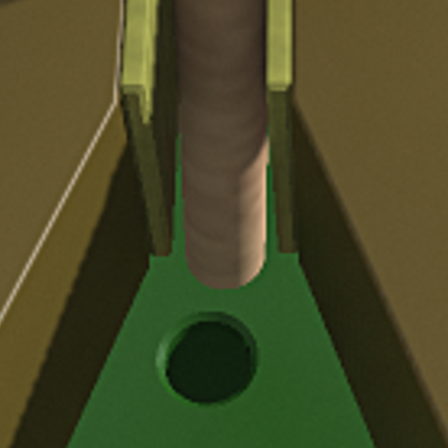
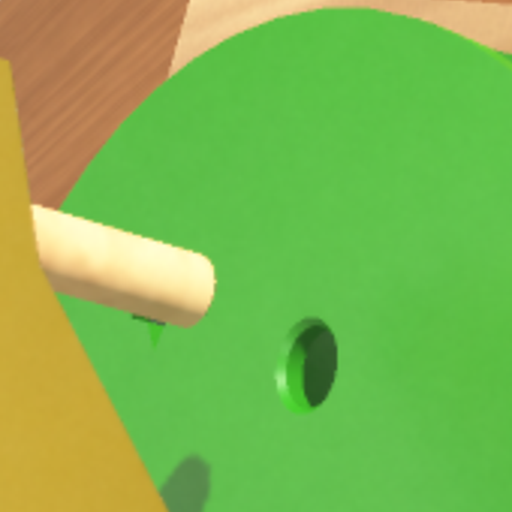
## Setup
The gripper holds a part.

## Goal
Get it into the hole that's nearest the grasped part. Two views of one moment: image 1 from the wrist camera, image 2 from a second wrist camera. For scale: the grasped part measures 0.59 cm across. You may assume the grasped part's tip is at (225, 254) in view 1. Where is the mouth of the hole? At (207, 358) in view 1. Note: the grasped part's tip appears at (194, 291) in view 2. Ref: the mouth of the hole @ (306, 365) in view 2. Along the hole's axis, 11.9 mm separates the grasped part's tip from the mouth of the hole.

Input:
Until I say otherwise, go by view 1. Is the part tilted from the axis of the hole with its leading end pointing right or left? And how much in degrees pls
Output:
Left, 3°
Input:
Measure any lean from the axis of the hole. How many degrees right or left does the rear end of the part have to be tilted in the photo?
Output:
3° left.
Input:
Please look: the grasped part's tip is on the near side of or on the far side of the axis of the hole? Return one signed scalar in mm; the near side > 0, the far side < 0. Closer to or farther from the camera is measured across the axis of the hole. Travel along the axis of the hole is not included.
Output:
-2.7
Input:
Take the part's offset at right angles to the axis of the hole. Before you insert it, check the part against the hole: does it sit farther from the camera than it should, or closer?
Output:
Farther
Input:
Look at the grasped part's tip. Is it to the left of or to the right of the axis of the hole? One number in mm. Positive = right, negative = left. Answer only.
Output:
2.4
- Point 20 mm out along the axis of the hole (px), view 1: (189, 242)
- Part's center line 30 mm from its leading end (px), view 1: (222, 37)
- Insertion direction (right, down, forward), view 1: [0.00, 0.63, 0.78]
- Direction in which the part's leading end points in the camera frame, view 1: [-0.05, 0.63, 0.77]
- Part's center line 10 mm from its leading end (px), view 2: (90, 261)
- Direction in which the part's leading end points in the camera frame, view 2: [0.87, 0.30, 0.39]
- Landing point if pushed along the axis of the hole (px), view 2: (314, 322)
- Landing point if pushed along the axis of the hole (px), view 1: (233, 322)
